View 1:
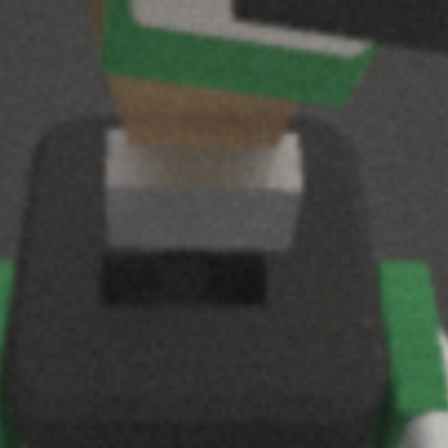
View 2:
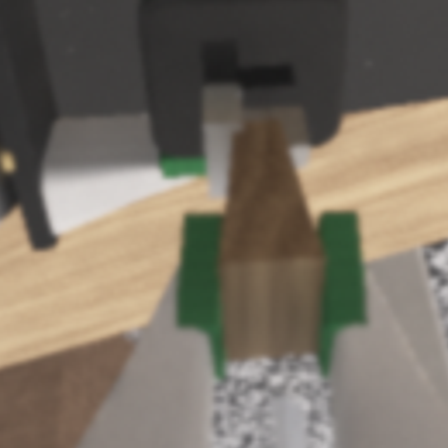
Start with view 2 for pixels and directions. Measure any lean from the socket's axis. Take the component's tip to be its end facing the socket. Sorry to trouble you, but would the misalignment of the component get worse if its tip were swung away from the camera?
No
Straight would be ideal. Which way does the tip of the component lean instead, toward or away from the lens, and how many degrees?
Toward the lens, 2°
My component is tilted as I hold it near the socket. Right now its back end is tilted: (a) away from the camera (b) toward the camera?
a
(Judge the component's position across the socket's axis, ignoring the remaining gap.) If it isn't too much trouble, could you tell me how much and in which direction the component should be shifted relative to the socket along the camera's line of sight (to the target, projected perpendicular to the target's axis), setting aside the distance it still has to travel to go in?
2 mm toward the camera
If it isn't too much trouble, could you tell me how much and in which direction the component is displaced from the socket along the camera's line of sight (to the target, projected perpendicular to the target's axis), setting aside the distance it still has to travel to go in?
2 mm away from the camera
